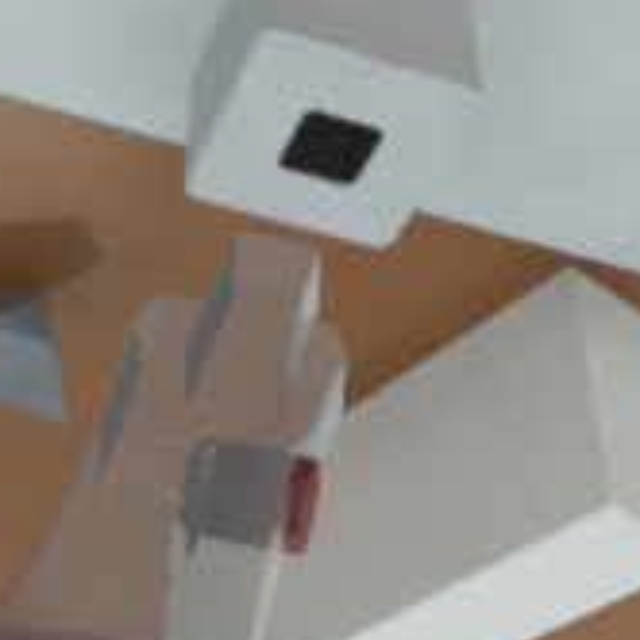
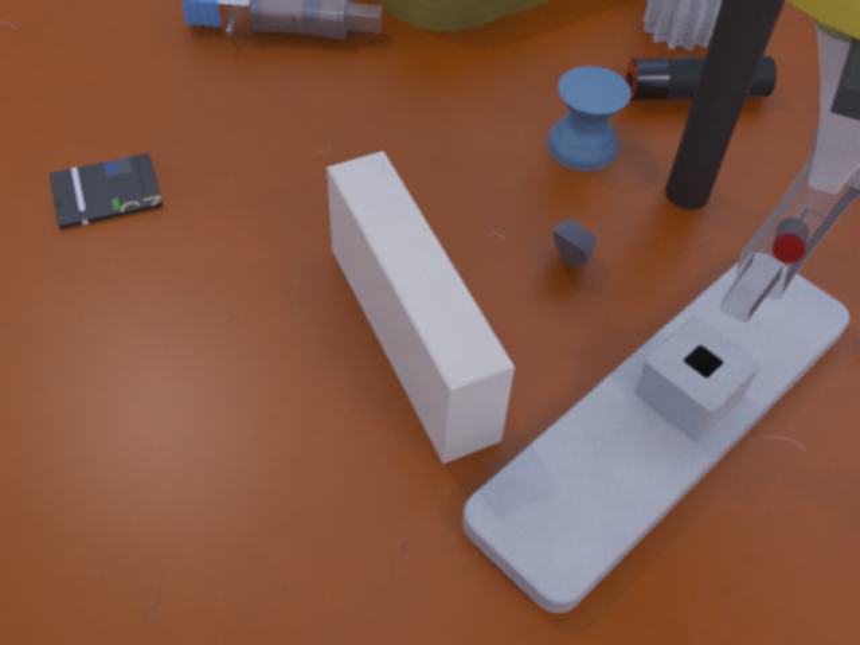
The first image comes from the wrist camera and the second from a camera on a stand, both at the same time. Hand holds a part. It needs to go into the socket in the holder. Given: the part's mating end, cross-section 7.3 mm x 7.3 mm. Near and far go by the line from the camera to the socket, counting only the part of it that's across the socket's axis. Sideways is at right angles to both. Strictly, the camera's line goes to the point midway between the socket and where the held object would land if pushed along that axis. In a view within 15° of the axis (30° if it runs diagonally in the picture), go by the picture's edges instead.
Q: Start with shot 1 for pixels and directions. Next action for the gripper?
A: Swing the part's rear end 13.3° right and 11.5° to the far side, pivoting on its leading end. Twist it 21.8° clockwise, as seen from its rear end. Shift the part 5 mm right and 2 mm to the far side. Then push it straight in.
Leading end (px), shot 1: [277, 271]
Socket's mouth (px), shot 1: [330, 149]
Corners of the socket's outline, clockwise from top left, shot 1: [308, 110], [384, 132], [350, 186], [277, 166]
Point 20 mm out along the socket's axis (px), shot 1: [336, 311]
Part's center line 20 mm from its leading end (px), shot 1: [215, 427]
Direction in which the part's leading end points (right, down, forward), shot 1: [0.25, -0.63, 0.74]
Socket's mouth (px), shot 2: [703, 361]
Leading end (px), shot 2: [734, 309]
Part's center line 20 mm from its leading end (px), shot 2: [777, 250]
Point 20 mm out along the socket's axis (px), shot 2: [724, 314]
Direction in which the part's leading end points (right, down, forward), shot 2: [-0.30, 0.68, 0.67]
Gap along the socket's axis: 17 mm
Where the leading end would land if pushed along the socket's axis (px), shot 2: [716, 350]
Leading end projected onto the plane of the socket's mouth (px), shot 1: [276, 133]
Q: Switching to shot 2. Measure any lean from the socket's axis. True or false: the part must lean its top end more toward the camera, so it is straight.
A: True
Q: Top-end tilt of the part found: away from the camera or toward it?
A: The top end is tilted 14.6° away from the camera.
